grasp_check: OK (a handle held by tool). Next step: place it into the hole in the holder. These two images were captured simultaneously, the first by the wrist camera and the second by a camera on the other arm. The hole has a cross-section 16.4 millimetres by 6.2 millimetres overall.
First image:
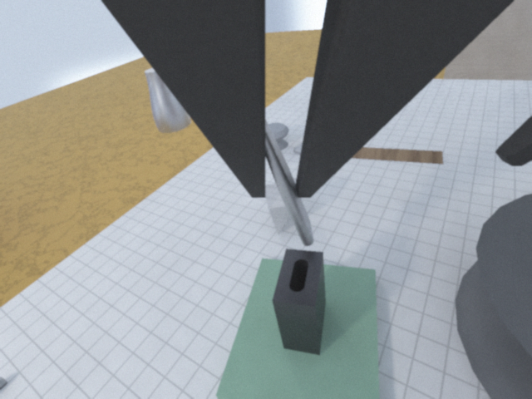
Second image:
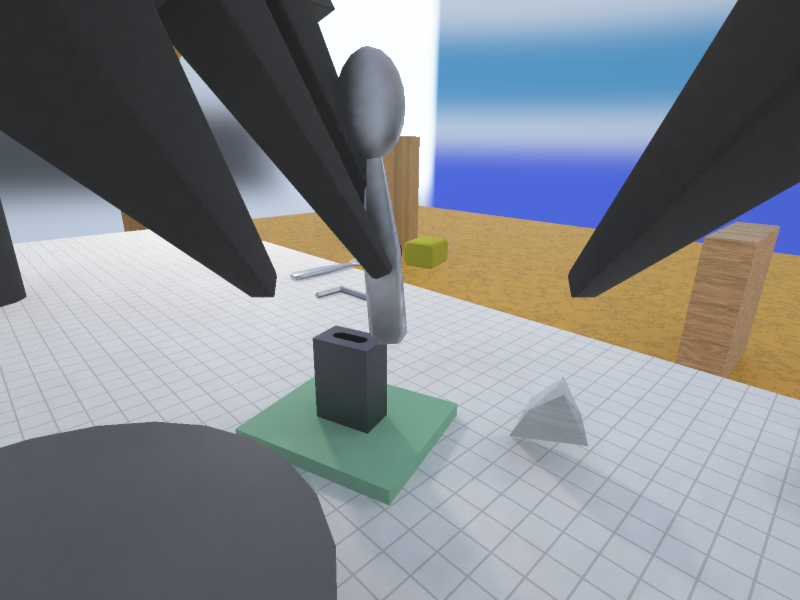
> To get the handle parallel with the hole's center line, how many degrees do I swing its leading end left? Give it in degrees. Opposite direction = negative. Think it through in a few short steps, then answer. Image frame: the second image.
Leading end at [389, 343]
50 mm back along its center line: [378, 216]
If it were straight, that would be at [389, 217]
The difference has a component of 9.8 px left
At about 2.66 px/mm, that's 9.8 / 2.66 = 3.7 mm
Its top leans asin(3.7 / 50) = 4° that way, so its leading end points right
=> +4
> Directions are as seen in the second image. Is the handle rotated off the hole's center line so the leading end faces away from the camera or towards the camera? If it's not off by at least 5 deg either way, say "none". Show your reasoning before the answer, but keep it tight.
If it were straight, the handle would be seen about 66° from end-on
It's seen about 79° from end-on
Its top leans 79 - 66 = 13° away from the camera, so its leading end points towards the camera
=> Towards
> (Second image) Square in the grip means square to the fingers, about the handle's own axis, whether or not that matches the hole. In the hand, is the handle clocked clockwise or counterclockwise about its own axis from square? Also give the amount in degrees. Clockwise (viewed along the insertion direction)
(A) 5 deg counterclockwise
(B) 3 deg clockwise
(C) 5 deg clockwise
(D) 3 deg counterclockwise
D
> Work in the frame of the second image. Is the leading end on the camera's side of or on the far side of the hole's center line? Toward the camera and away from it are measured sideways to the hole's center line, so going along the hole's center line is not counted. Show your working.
The second image: leading end at [389, 343], hole at [350, 337]
The first image: leading end at [308, 236], hole at [299, 274]
Let g be the gap along the axis, d the offset away from the second image's camera, and s the offset to the right in the second image
s ≈ 16.0 mm
In the second image it looks -2.9 mm out along the axis: 0.92 g + 0.4 d - 0.02 s = -2.9
In the first image it looks 6.5 mm across the axis (right is positive): -0.96 d - 0.28 s = 6.5
Solving: g = 2.2 mm, d = -11.4 mm
=> Camera's side
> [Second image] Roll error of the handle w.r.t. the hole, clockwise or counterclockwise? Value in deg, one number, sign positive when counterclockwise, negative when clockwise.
+15
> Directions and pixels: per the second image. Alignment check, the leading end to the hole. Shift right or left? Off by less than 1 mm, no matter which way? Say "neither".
Left
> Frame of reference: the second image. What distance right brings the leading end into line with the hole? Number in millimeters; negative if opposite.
-16.0
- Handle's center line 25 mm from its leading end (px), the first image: [293, 201]
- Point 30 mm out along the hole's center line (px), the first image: [291, 220]
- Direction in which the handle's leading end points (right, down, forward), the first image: [0.34, 0.65, 0.68]
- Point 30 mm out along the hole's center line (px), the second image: [348, 268]
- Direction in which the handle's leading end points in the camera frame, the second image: [0.08, 0.99, 0.10]
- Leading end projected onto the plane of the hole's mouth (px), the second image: [389, 348]
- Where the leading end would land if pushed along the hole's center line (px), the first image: [308, 240]
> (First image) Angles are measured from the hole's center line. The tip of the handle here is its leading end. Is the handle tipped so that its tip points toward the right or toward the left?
Its tip points toward the right.
